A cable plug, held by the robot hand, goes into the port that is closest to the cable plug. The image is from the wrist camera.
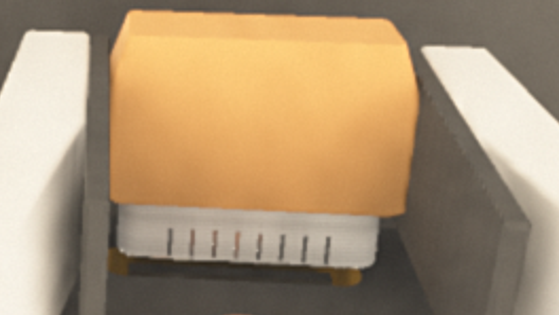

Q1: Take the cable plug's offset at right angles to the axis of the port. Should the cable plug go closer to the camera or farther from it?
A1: Closer

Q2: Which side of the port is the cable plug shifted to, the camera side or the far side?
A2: The far side, 0.8 mm.

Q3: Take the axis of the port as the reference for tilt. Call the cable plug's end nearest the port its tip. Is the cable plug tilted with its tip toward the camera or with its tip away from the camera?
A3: It's tilted 2° with its tip toward the camera.

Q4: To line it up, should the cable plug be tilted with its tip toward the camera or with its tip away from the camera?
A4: Tilt it 2° with its tip away from the camera.

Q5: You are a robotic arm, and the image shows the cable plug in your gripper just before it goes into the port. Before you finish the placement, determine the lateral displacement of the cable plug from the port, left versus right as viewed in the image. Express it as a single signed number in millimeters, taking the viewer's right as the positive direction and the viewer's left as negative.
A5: +1.5 mm

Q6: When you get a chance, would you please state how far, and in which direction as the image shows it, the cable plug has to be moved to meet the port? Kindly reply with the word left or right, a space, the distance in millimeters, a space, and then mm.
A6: left 1.5 mm

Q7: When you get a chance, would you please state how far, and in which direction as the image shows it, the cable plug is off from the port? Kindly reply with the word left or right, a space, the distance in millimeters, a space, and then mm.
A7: right 1.5 mm
